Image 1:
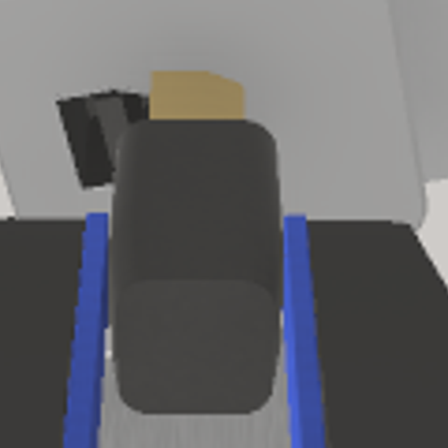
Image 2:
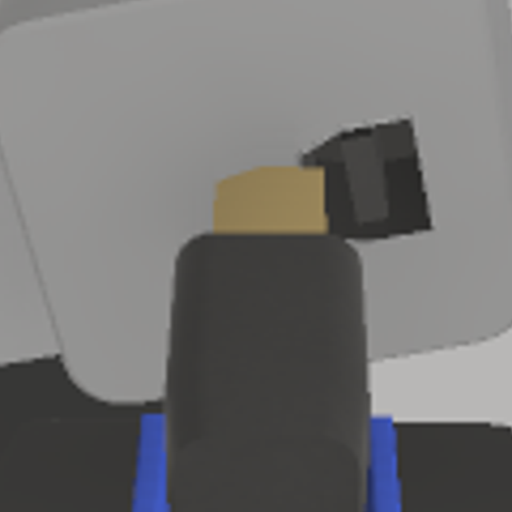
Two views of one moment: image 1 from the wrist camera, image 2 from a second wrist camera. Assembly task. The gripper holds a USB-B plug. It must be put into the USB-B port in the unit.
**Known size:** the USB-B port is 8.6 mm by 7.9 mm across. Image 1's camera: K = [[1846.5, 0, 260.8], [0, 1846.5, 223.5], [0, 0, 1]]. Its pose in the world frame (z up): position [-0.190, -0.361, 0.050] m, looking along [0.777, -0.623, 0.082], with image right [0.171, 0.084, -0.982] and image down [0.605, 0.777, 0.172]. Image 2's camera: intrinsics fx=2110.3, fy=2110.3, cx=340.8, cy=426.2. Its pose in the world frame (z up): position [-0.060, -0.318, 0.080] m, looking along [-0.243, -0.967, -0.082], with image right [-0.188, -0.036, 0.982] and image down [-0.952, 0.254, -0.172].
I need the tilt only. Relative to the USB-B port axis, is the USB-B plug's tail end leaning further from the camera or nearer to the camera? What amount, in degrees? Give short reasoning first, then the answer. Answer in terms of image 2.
If it were straight, the USB-B plug would be seen about 27° from end-on
It's seen about 30° from end-on
Its tail end leans 30 - 27 = 3° further from the camera, so its tip points nearer to the camera
Final answer: 3° further
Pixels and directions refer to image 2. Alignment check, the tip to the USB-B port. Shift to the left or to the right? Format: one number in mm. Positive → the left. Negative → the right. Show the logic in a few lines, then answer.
Tip at [269, 217], USB-B port at [365, 185]
Gap along the axis ≈ 0.3 mm
Pushed straight in, it lands at [269, 215]
Its miss has a component of 97.2 px to the left
Scale that way ≈ 14.61 px/mm
Offset = 97.2 / 14.61 = 6.7 mm
Final answer: -6.7
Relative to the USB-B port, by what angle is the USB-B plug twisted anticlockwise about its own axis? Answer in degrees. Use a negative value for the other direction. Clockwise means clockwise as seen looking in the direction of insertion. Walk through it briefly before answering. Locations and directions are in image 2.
Across its tip, its midline runs from [215, 216] to [322, 217]
Matched to the USB-B port, that would run from [217, 226] to [321, 207]
So it's rolled about 12° clockwise
Final answer: -12
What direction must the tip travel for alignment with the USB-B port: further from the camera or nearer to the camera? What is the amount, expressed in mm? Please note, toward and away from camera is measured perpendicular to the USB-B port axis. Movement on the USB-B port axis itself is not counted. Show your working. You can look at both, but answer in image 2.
Image 2: tip at [269, 217], USB-B port at [365, 185]
Image 1: tip at [197, 114], USB-B port at [116, 136]
Let g be the gap along the axis, d the offset away from image 2's camera, and s the offset to the right in image 2
s ≈ -6.7 mm
In image 2 it looks 1.6 mm out along the axis: 0.45 g + 0.89 d + 0.05 s = 1.6
In image 1 it looks -2.4 mm out along the axis: 0.51 g - 0.85 d + 0.12 s = -2.4
Solving: g = 0.3 mm, d = 2.0 mm
Final answer: 2.0 mm nearer
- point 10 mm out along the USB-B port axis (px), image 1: [111, 202]
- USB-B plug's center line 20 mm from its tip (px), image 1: [196, 243]
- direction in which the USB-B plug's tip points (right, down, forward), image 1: [-0.03, -0.51, 0.86]
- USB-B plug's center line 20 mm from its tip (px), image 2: [267, 380]
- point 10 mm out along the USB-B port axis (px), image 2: [370, 254]
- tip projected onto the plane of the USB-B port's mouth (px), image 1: [197, 112]
